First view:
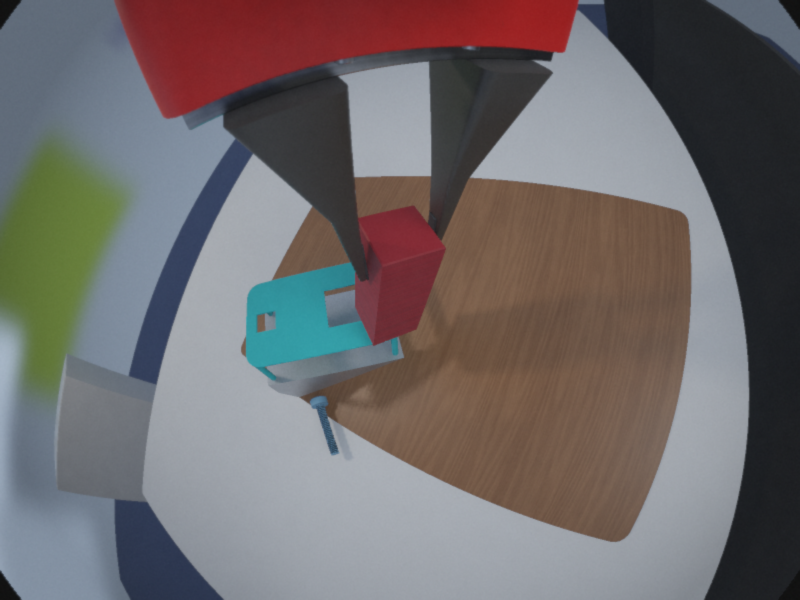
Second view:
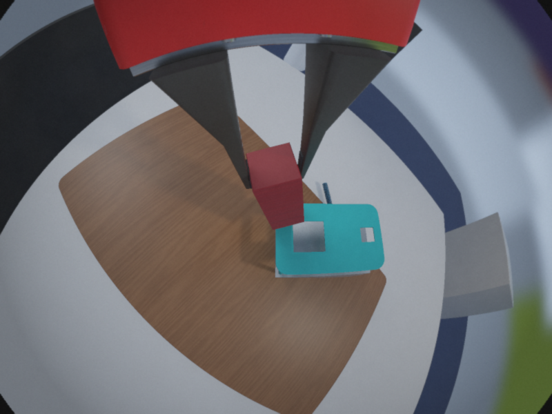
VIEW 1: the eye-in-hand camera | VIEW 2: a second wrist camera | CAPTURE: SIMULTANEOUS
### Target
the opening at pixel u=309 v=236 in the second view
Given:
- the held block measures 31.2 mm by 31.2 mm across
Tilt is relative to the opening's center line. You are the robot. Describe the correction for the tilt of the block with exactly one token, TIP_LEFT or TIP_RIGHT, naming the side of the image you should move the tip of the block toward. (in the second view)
TIP_LEFT
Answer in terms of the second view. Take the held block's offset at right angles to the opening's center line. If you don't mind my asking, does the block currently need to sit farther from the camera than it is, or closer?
closer
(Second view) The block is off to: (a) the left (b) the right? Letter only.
a
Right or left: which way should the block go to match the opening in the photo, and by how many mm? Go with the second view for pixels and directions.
Right, 30.1 mm
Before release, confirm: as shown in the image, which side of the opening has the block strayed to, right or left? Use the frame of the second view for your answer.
Left
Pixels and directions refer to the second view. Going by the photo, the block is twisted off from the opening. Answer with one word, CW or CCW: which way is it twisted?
CCW
